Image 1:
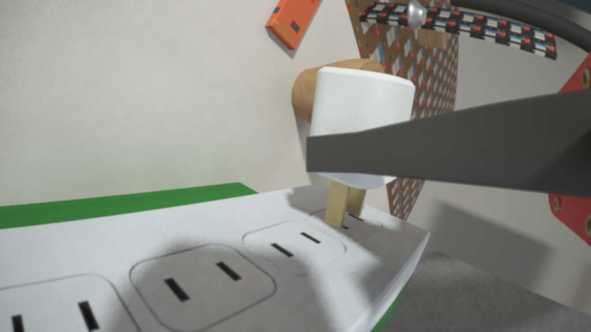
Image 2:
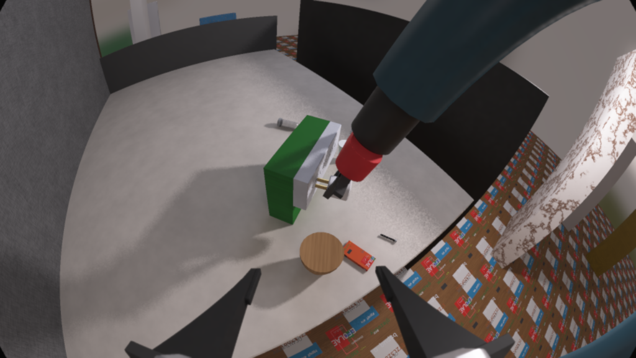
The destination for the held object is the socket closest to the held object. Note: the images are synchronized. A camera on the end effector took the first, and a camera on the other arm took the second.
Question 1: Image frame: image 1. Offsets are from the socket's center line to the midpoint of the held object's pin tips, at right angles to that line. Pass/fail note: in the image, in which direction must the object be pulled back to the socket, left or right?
Right

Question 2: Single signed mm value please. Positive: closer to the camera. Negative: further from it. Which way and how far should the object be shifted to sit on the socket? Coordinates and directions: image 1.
-3

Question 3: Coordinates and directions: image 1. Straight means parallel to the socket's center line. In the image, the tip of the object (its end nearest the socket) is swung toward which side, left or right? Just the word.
right

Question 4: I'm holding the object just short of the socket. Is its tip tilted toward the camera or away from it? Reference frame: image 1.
Away from the camera.
